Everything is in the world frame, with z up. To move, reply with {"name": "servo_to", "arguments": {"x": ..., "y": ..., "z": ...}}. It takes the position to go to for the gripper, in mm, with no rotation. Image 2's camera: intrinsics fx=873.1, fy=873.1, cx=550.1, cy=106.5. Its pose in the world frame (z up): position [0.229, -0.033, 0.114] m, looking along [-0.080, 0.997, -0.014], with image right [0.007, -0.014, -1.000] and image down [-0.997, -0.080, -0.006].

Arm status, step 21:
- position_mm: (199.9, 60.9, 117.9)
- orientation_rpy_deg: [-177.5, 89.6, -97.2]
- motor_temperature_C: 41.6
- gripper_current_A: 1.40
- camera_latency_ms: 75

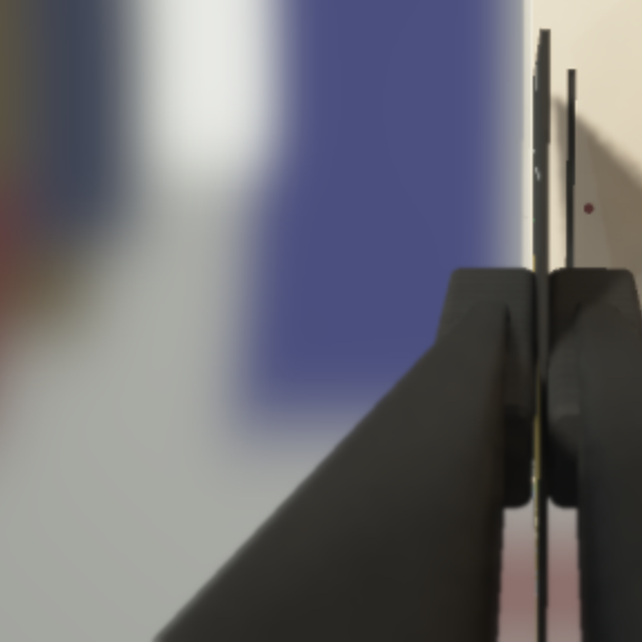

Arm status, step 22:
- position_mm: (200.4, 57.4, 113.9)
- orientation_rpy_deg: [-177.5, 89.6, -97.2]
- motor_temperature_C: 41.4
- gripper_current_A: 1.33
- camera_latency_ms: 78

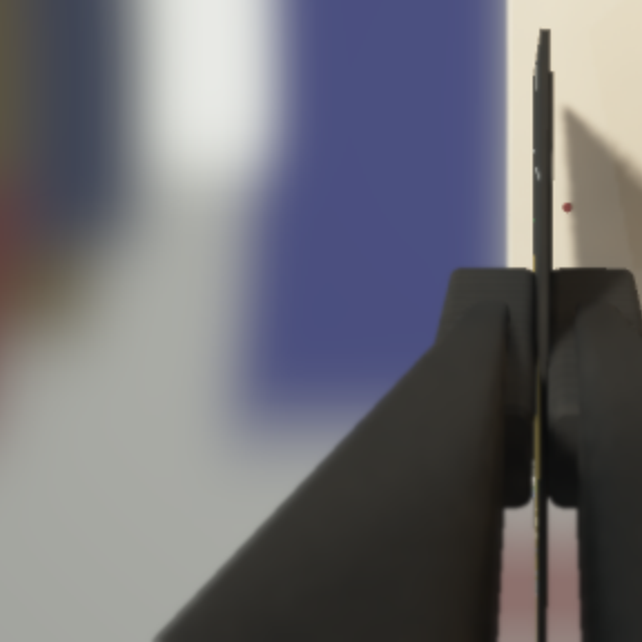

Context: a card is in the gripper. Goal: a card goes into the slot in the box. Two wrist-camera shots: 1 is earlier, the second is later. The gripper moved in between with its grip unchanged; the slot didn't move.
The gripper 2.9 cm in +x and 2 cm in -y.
{"name": "servo_to", "arguments": {"x": 229.4, "y": 37.4, "z": 113.9}}

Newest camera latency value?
78 ms
